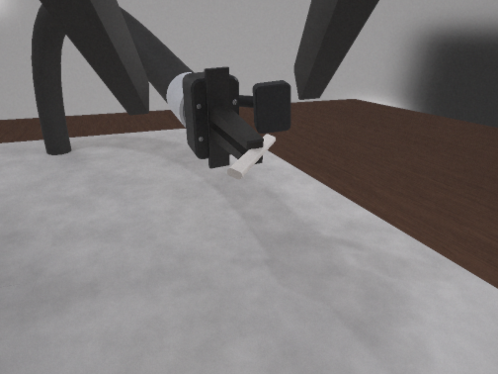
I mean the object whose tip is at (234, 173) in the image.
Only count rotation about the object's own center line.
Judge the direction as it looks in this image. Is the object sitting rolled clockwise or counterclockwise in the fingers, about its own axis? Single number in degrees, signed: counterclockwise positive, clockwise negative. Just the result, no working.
-16

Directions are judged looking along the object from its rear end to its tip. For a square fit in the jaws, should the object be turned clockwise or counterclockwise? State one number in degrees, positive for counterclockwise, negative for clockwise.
-16

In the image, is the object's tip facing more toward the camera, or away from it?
toward

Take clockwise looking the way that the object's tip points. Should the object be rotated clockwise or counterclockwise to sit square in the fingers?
clockwise
